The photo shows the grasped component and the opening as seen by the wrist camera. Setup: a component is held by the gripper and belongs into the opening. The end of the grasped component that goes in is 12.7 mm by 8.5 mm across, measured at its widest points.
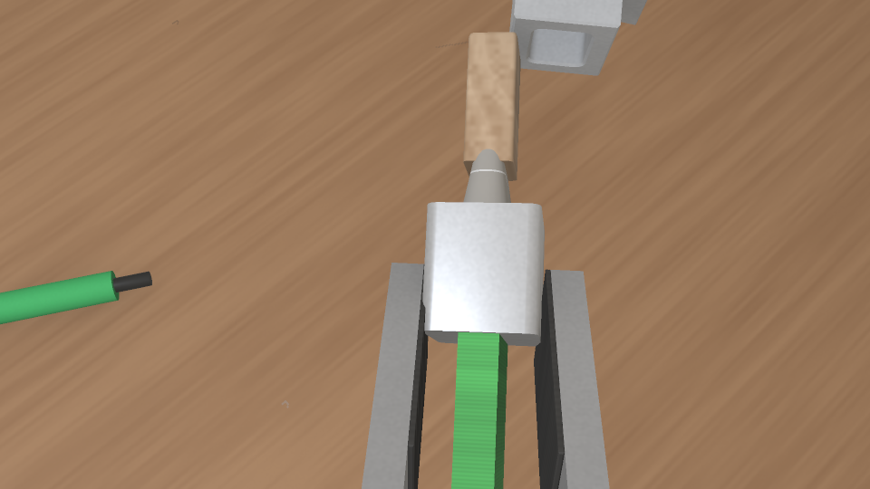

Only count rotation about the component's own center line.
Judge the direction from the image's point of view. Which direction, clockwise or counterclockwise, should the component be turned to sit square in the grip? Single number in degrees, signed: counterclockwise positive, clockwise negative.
-7.3
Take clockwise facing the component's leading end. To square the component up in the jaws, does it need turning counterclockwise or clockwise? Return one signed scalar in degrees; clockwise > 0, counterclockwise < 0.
-7.3
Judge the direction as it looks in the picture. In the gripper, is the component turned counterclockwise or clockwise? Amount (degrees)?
7.3 degrees counterclockwise
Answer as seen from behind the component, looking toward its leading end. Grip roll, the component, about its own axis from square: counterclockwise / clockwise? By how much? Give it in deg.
7.3 degrees counterclockwise
